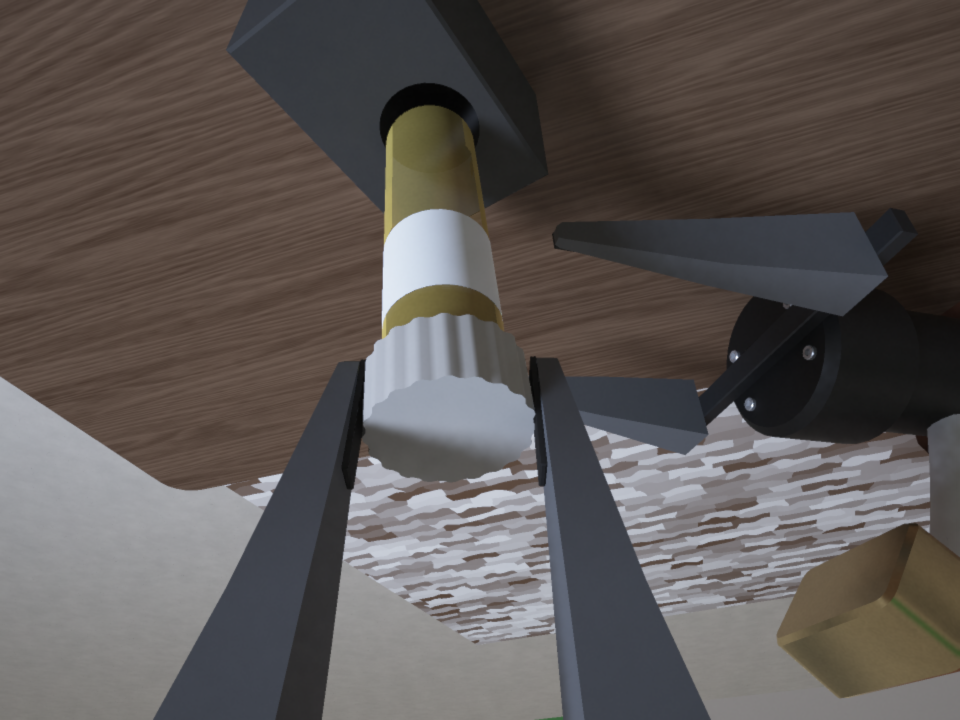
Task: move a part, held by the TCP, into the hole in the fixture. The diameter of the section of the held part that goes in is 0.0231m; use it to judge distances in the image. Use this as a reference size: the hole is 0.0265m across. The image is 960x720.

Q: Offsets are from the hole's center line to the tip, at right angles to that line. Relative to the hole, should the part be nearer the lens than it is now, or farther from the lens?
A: Nearer
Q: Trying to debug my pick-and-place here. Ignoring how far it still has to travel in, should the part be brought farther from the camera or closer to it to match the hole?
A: Closer
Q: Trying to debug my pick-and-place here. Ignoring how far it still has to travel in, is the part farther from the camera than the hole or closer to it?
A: Farther
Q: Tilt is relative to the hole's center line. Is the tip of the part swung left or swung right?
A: It's swung left.
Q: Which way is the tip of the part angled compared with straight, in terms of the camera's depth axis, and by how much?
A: Away from the camera, 5°
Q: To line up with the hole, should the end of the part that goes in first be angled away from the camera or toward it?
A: toward
